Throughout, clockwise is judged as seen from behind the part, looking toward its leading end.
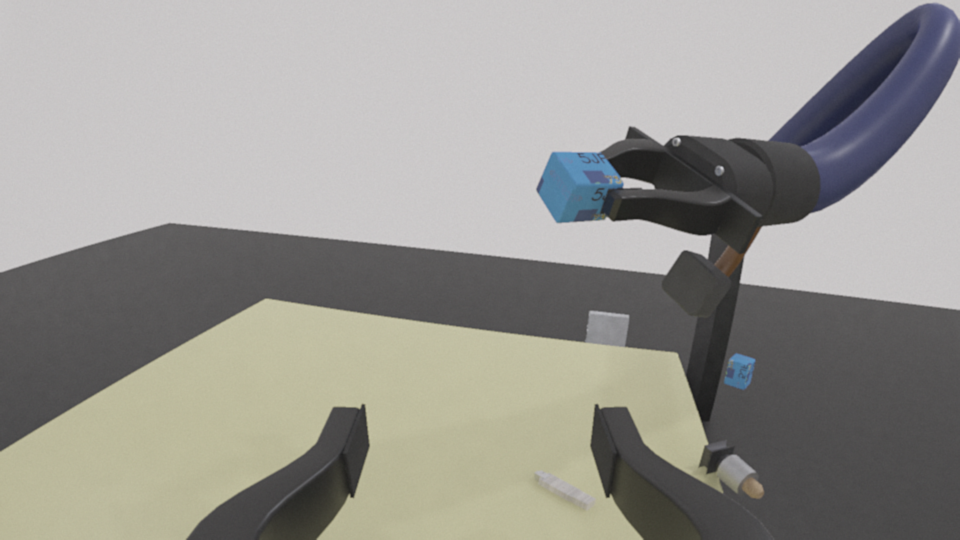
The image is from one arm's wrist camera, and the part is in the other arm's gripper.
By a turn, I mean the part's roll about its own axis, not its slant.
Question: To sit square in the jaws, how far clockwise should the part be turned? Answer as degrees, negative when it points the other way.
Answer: 12
